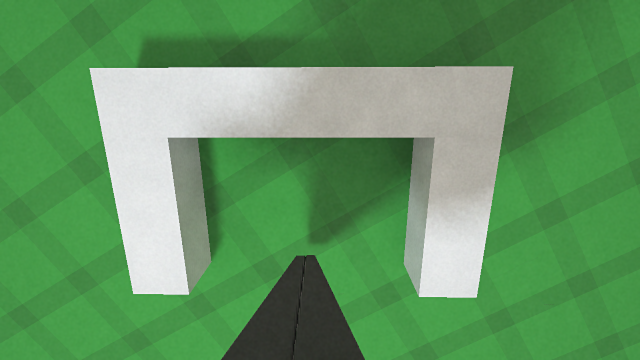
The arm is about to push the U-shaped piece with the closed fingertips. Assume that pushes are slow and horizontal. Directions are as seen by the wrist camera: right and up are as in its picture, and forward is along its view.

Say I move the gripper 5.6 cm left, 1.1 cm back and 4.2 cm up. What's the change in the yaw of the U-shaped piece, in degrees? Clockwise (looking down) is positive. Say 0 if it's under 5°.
11

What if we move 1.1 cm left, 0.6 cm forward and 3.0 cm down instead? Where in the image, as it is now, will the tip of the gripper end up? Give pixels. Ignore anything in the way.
[279, 330]

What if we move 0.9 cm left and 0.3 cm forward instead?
[285, 261]

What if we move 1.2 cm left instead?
[276, 263]

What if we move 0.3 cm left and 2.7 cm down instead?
[297, 332]
